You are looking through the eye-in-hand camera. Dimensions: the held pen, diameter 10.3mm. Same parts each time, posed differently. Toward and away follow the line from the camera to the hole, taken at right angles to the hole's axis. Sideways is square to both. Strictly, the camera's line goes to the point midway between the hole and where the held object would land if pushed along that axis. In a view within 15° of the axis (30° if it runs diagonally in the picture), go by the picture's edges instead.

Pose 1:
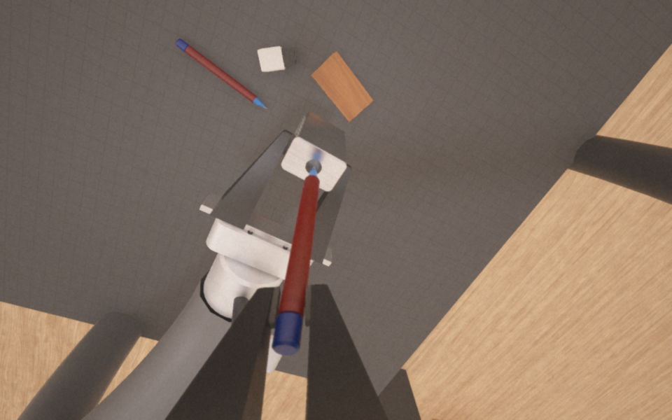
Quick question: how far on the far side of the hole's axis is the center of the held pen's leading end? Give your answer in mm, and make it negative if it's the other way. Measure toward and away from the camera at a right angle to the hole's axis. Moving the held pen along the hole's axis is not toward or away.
-1.6
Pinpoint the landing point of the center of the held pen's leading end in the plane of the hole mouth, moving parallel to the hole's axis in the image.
(314, 165)

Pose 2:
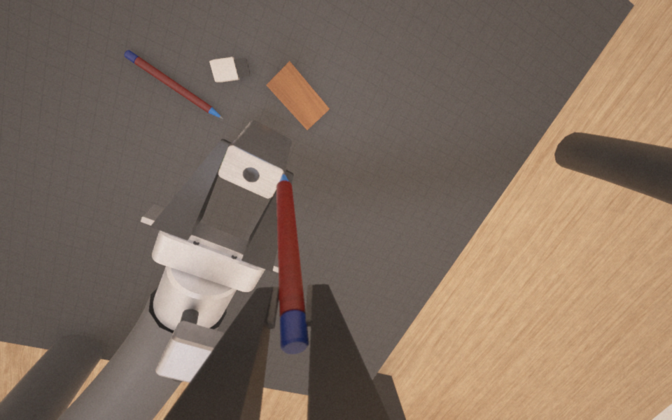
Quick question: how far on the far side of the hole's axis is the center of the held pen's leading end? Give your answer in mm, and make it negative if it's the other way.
-12.6
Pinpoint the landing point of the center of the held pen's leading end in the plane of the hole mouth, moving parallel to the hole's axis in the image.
(283, 171)

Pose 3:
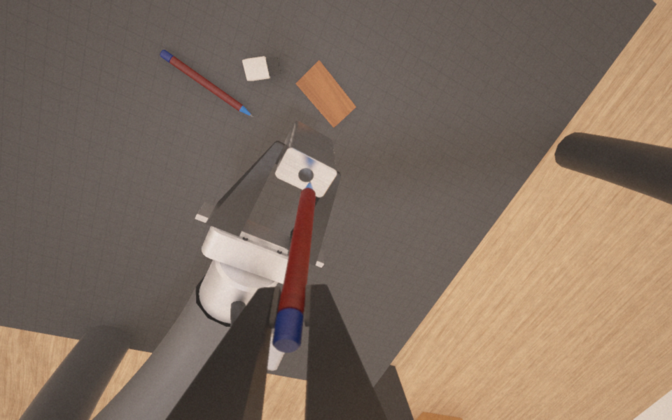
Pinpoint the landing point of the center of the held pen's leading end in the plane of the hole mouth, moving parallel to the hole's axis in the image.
(310, 175)

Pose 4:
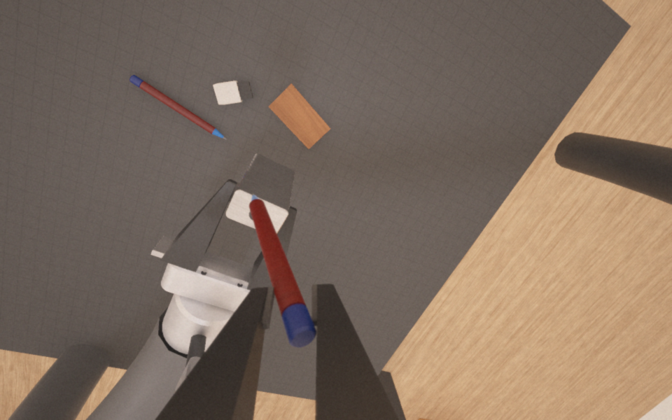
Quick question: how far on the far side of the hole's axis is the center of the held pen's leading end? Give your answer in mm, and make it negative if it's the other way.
-17.1
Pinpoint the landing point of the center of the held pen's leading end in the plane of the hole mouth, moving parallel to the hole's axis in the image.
(253, 193)

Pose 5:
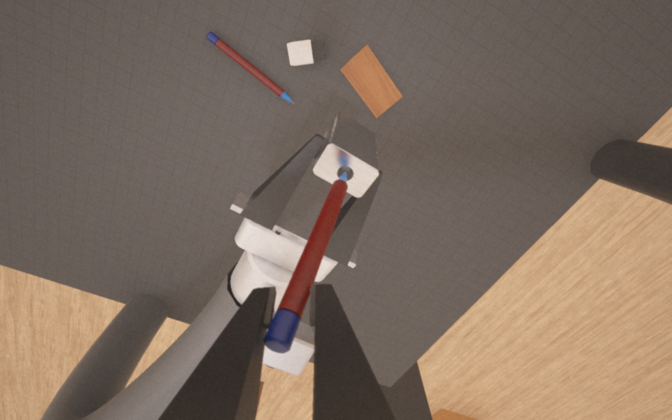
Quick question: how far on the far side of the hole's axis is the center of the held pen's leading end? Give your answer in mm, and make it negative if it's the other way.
-1.5
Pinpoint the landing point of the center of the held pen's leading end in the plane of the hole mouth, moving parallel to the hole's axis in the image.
(345, 171)

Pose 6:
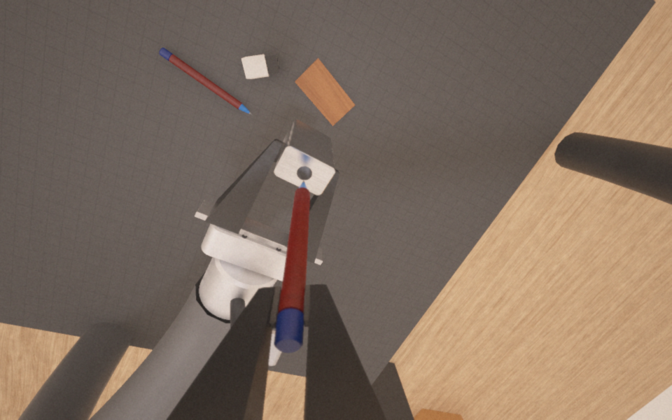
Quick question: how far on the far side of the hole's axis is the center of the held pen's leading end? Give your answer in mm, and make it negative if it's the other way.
0.0
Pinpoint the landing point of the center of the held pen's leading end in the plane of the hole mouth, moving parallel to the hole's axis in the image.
(304, 173)

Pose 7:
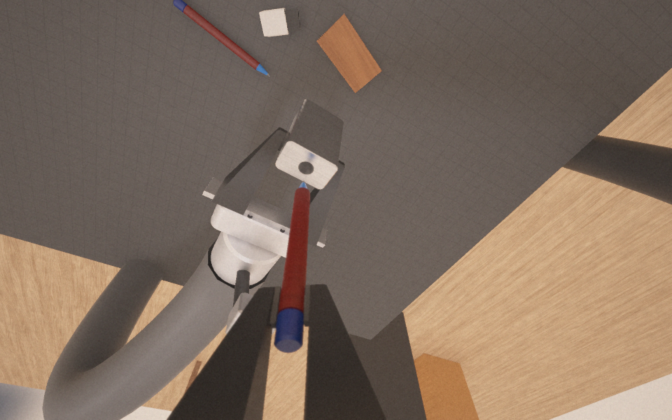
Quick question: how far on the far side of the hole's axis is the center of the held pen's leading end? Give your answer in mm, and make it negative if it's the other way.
+4.2
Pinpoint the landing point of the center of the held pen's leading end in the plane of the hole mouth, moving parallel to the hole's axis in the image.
(306, 172)

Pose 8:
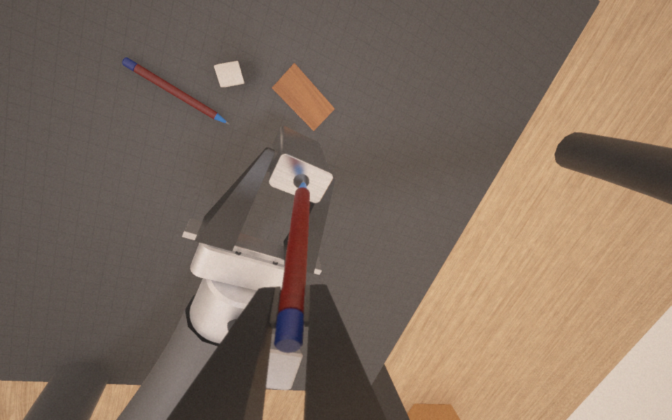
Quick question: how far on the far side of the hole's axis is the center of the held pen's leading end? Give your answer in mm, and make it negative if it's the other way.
-0.5
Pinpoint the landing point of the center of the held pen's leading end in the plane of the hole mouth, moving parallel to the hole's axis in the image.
(303, 180)
